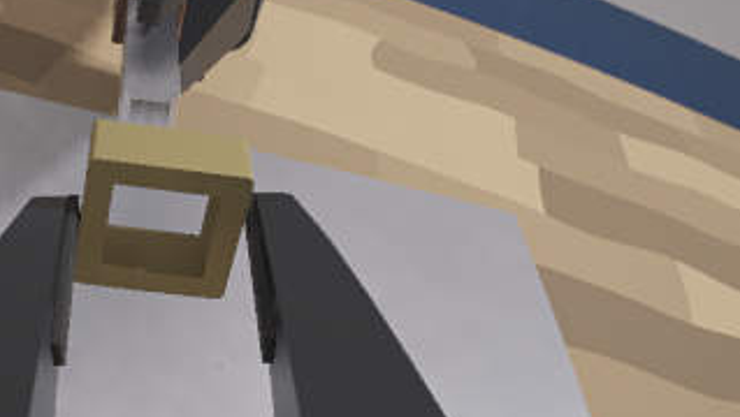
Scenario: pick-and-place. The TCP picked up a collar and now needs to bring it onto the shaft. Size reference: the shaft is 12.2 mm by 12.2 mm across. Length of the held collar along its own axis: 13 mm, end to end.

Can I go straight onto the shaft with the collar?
Yes. It's lined up and straight, so slide it straight on.

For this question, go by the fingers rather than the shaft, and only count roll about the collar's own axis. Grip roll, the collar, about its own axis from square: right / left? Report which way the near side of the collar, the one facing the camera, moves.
right
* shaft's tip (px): (148, 118)
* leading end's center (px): (159, 190)
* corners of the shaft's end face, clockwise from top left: (131, 98), (171, 103), (164, 137), (125, 132)
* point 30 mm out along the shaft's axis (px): (147, 201)
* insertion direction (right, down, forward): [0.01, -0.56, 0.83]
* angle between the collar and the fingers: 0 degrees
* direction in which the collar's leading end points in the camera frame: [0.01, -0.56, 0.83]
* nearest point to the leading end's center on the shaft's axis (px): (147, 189)
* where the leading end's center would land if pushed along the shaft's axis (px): (158, 119)
